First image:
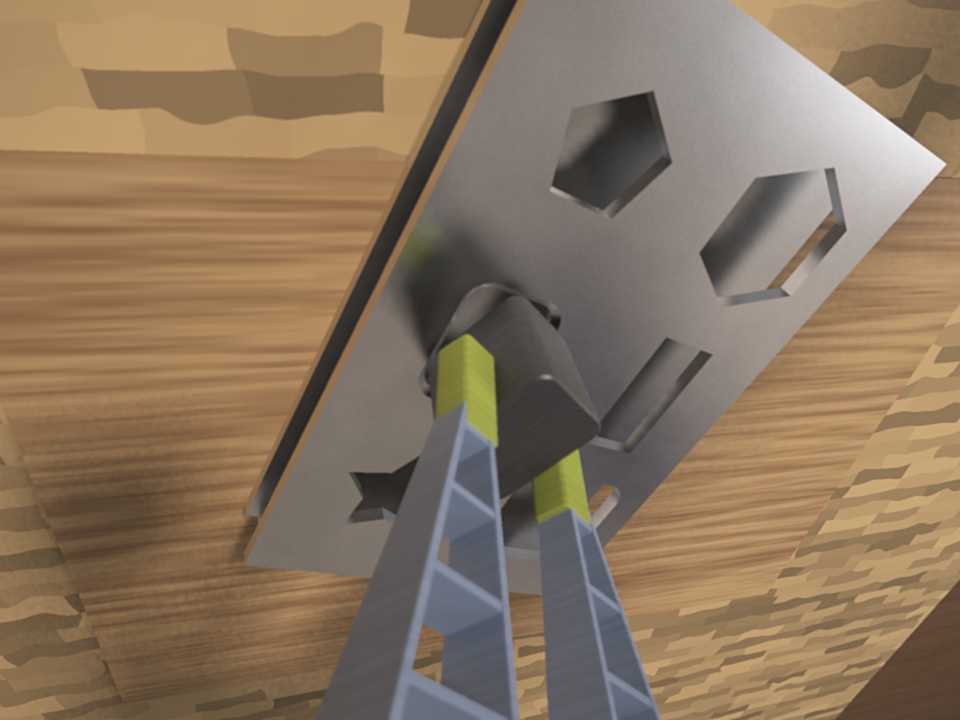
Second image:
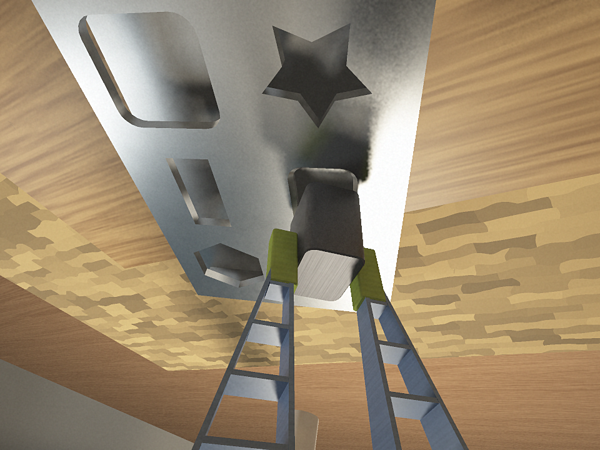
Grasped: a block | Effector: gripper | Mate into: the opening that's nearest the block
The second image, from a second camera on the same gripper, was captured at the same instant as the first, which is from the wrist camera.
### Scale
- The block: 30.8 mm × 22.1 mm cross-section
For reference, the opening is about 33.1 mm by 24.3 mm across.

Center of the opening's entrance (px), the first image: (489, 352)
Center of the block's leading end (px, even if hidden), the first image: (496, 354)
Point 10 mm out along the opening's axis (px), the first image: (499, 376)
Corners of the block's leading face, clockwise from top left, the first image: (423, 364), (517, 291), (567, 344), (477, 411)
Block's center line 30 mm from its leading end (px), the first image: (517, 432)
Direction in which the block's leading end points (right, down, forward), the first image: [-0.12, -0.57, 0.82]
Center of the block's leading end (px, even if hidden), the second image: (323, 211)
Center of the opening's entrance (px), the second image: (323, 201)
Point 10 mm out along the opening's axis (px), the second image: (320, 219)
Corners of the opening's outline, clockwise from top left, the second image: (290, 170), (352, 173), (352, 229), (299, 225)
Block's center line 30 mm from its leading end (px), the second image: (323, 270)
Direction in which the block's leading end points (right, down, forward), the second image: [0.04, -0.75, 0.66]
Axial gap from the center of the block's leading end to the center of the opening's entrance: 3.7 mm
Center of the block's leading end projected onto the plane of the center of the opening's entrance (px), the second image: (324, 205)
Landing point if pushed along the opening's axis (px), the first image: (492, 346)
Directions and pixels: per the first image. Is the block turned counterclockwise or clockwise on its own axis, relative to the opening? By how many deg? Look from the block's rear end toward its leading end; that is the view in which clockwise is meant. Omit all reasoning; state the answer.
Clockwise, 22°
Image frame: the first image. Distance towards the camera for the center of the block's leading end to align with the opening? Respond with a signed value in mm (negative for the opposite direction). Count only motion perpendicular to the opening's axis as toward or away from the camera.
-1.4
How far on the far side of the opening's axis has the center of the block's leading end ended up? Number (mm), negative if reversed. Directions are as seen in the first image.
-1.4
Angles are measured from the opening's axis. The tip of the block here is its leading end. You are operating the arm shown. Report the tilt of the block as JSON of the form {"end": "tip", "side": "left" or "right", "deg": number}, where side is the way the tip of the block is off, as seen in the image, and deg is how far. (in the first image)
{"end": "tip", "side": "right", "deg": 5}
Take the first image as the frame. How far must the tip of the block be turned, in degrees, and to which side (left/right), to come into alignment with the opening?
5 degrees, left
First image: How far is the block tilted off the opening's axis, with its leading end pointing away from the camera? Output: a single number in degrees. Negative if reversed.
+6
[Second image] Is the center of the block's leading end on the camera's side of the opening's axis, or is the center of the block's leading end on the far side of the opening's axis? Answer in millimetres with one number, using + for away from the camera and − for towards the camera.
+1.8
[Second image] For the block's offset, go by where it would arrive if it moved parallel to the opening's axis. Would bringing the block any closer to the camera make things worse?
No
